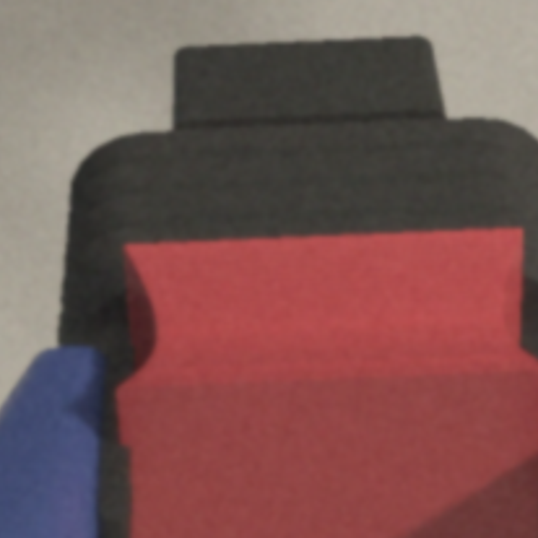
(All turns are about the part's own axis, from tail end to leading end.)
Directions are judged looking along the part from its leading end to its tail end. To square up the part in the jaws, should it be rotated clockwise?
no
